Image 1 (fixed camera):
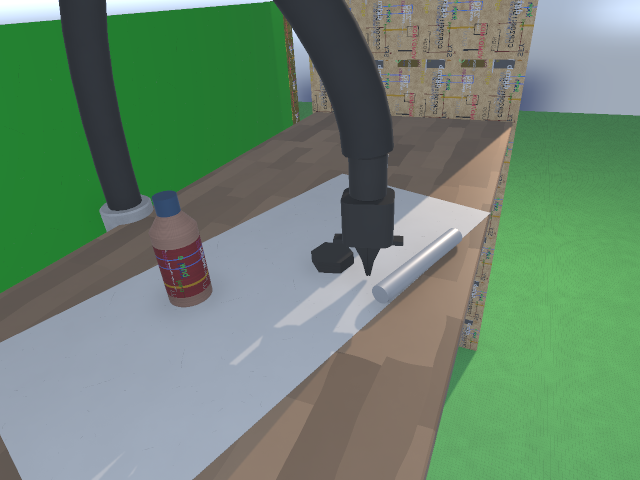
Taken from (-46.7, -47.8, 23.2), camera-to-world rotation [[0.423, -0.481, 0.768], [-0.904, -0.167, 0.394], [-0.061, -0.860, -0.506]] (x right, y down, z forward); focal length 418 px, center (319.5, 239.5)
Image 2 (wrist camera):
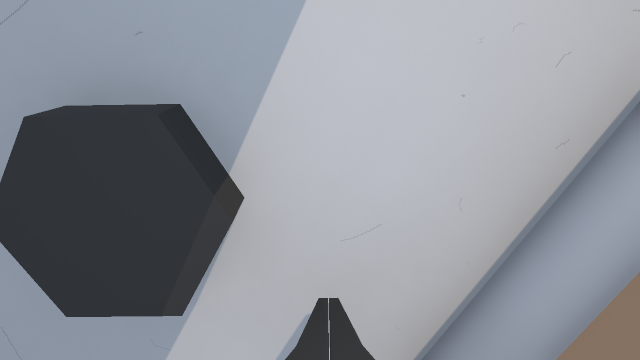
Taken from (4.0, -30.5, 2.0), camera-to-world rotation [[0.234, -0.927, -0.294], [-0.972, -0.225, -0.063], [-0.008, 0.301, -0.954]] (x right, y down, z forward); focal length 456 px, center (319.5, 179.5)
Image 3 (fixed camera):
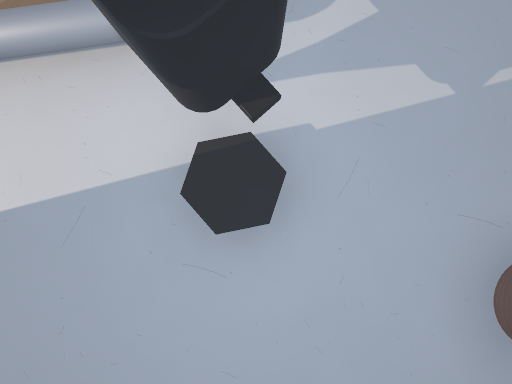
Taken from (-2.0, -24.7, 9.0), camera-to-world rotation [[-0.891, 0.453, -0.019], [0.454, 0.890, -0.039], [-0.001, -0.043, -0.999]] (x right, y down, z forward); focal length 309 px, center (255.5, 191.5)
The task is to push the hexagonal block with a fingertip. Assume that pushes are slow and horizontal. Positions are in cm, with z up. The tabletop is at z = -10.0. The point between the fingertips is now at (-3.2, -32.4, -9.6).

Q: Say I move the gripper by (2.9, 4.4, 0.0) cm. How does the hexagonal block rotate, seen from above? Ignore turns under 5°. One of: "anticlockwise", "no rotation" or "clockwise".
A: anticlockwise
